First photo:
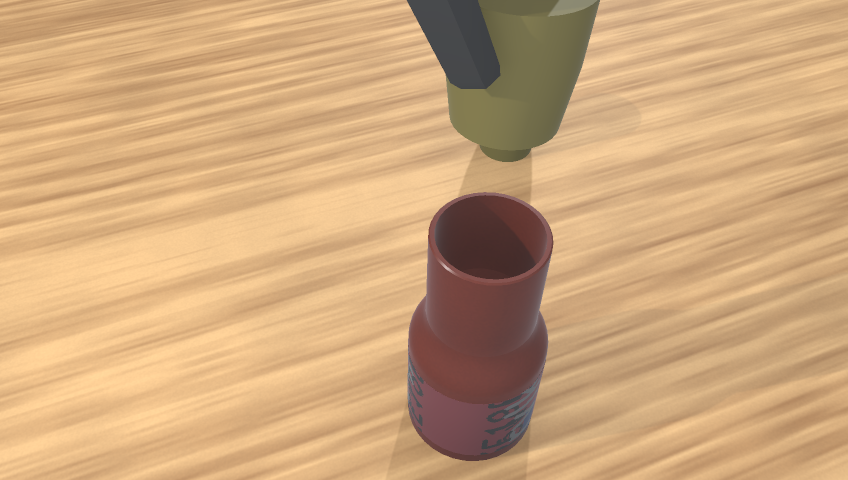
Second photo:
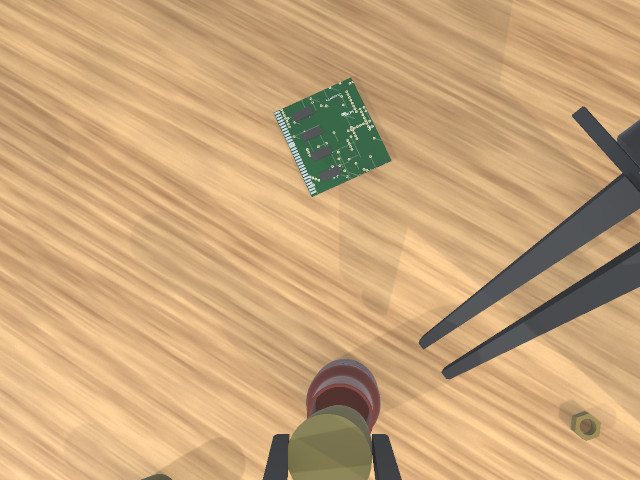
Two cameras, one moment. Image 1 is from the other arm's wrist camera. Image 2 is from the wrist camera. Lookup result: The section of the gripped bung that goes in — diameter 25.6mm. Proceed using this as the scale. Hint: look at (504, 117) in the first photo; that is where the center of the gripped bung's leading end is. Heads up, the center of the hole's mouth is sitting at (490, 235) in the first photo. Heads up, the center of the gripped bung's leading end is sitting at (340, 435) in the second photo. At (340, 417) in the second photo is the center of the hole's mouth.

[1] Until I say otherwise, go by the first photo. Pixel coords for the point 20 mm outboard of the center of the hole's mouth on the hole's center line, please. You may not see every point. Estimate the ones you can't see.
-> (498, 172)

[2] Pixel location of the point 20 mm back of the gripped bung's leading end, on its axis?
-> (517, 23)

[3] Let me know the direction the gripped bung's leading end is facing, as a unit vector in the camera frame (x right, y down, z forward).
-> [-0.04, 0.73, 0.68]

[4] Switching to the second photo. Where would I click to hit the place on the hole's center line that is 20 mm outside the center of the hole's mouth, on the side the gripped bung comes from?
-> (338, 427)

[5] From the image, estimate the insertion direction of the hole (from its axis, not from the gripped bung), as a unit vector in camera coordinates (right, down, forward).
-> [0.07, 0.14, 0.99]

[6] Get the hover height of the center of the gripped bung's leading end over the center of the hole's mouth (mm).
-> 36 mm

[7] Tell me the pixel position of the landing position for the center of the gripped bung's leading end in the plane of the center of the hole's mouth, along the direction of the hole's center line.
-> (343, 416)

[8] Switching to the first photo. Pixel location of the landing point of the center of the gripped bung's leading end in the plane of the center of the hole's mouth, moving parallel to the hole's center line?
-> (489, 239)

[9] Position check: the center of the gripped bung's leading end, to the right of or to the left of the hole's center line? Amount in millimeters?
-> 0 mm

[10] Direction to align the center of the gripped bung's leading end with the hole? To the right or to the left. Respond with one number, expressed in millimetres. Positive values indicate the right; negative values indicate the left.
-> 0

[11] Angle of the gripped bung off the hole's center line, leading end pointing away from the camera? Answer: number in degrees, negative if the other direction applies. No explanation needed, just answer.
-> -6

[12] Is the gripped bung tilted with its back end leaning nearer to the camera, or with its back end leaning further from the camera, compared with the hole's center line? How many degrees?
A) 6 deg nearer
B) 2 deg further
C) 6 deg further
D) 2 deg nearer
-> C

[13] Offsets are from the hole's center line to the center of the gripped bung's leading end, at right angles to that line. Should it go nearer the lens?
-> No

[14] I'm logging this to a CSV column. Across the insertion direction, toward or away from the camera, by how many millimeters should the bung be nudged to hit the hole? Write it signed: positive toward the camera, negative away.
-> -1

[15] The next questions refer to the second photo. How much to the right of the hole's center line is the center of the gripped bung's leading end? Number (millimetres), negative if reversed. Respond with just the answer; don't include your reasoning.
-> 1
